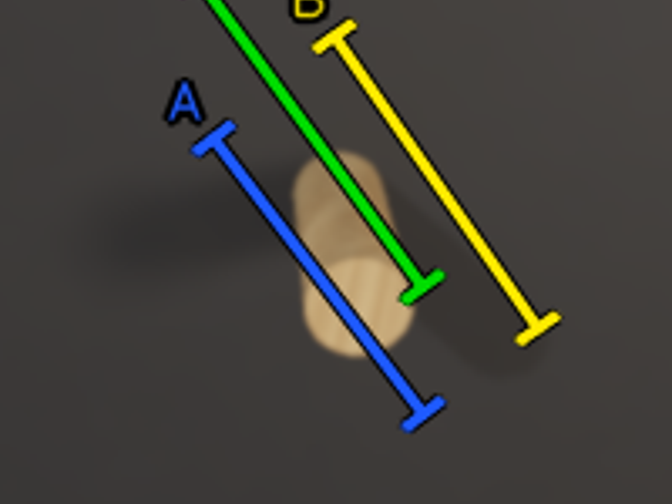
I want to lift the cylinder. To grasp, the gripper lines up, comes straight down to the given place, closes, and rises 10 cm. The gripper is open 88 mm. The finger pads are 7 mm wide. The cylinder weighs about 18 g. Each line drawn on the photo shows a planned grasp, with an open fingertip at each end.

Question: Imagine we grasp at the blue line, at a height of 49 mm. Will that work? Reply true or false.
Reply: true
